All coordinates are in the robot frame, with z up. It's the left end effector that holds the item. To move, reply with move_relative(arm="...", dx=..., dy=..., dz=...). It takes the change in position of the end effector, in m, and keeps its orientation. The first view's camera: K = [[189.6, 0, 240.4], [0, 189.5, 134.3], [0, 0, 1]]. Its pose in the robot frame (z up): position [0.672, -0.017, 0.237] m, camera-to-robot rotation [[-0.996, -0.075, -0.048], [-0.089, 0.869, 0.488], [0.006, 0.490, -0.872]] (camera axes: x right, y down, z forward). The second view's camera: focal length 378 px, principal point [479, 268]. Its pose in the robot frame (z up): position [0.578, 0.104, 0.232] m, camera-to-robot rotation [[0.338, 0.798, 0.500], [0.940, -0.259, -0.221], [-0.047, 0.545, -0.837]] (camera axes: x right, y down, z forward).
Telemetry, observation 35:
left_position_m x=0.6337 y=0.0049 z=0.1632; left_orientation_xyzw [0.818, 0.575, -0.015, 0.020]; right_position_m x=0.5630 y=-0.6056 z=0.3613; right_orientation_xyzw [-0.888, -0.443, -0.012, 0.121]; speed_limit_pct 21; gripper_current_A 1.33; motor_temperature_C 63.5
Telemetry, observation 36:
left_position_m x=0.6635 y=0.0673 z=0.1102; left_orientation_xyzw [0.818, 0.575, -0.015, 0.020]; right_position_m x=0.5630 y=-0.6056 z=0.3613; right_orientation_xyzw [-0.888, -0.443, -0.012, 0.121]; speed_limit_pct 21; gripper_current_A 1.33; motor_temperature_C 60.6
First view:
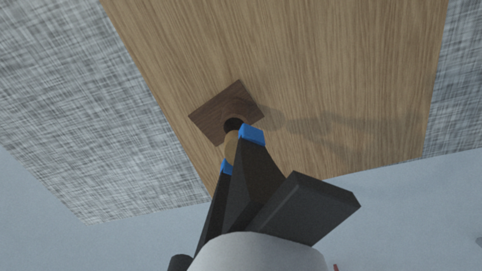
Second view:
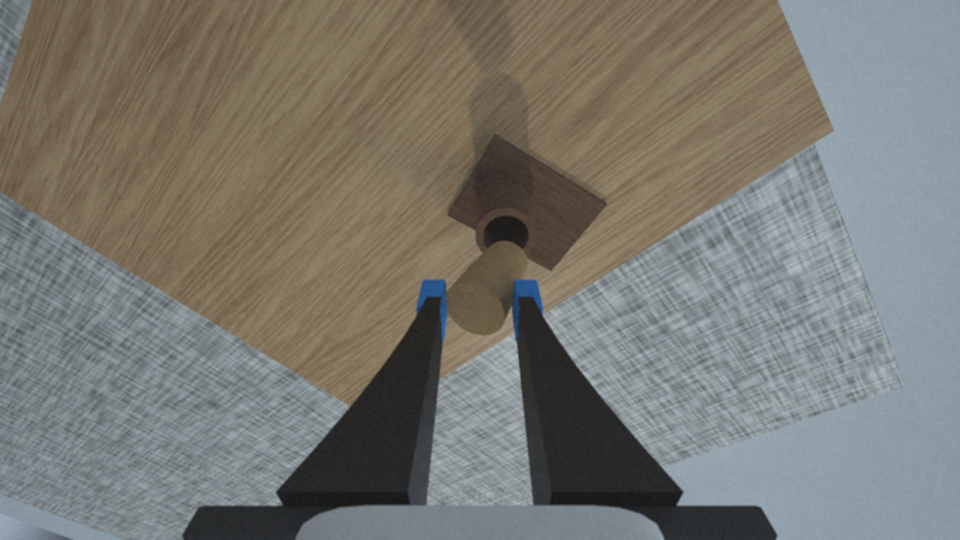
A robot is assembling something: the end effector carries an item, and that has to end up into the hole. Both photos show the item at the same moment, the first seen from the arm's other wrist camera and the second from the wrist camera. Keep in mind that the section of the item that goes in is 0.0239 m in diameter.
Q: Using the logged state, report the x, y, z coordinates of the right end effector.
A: x=0.5630 y=-0.6056 z=0.3613

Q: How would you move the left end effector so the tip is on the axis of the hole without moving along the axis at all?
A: move_relative(arm="left", dx=0.0012, dy=-0.0007, dz=0.0000)
